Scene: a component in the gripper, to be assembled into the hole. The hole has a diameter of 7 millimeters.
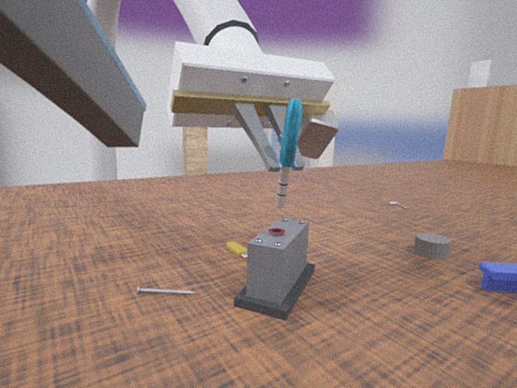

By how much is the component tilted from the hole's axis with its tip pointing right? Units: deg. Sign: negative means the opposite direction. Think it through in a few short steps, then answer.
Tip at (279, 206)
50 mm back along its center line: (290, 133)
If it were straight, that would be at (283, 131)
The difference has a component of 7.5 px right
At about 1.57 px/mm, that's 7.5 / 1.57 = 4.8 mm
Its tail end leans asin(4.8 / 50) = 6° that way, so its tip points left
So: -6
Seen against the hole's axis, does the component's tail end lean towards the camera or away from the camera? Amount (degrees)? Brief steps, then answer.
If it were straight, the component would be seen about 76° from end-on
It's seen about 66° from end-on
Its tail end leans 76 - 66 = 10° towards the camera, so its tip points away from the camera
So: Towards, 10 degrees
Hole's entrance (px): (276, 230)
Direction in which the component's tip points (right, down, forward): [-0.11, 0.92, 0.38]
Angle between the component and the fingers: 58 degrees
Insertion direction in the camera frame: [-0.03, 0.98, 0.21]
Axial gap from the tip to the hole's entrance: 18.1 mm
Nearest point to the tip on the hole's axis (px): (277, 205)
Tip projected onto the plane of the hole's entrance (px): (278, 231)
